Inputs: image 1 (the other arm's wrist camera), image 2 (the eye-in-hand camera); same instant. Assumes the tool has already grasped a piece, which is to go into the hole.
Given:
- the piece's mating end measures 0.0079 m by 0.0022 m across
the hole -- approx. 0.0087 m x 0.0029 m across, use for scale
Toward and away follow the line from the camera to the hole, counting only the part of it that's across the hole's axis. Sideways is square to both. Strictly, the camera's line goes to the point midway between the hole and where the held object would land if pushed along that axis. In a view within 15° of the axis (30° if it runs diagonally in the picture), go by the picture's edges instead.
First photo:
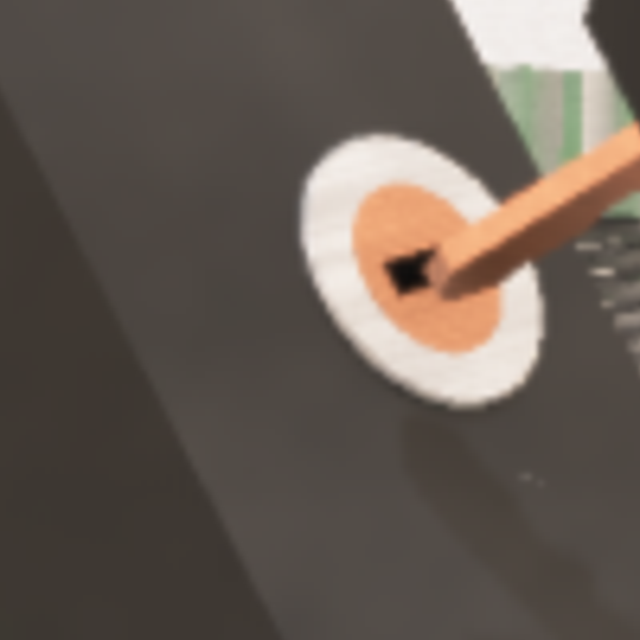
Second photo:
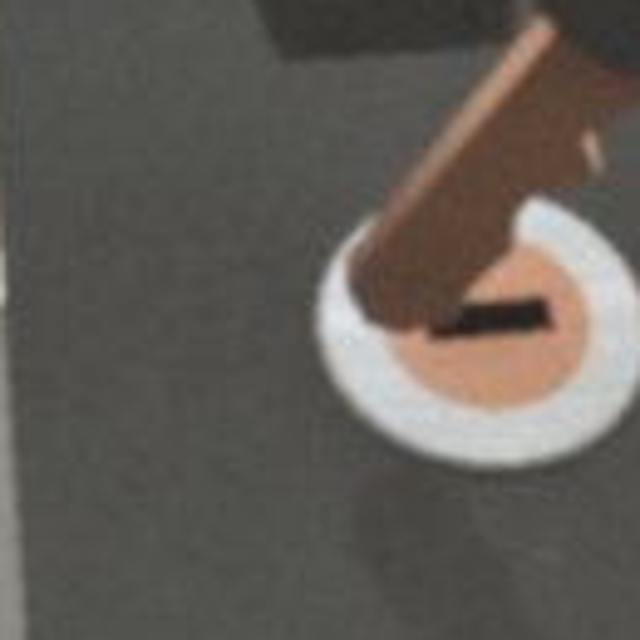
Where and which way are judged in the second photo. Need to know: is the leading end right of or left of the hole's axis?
left
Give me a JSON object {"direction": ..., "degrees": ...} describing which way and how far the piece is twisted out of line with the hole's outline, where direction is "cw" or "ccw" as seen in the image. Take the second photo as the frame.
{"direction": "cw", "degrees": 10.6}
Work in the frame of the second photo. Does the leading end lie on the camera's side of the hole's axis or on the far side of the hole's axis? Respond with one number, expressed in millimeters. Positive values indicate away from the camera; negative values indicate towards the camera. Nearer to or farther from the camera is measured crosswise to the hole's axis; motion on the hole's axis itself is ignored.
-6.0
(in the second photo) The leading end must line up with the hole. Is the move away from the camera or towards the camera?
away
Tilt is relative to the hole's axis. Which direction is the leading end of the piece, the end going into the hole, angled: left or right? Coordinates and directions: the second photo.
left
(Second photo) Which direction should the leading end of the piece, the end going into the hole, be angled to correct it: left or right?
right
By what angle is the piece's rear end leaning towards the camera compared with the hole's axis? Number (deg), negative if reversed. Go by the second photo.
-7.8
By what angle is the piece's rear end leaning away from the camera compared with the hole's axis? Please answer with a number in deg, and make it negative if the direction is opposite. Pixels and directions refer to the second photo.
7.8
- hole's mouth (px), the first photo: (428, 268)
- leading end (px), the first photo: (438, 286)
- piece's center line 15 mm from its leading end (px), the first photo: (606, 183)
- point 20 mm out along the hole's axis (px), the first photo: (593, 143)
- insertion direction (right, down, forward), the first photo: [-0.66, 0.30, 0.69]
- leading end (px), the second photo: (384, 316)
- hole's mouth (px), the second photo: (488, 318)
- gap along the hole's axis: 7.6 mm
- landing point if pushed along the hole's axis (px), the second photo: (374, 376)
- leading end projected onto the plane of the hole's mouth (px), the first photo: (377, 332)
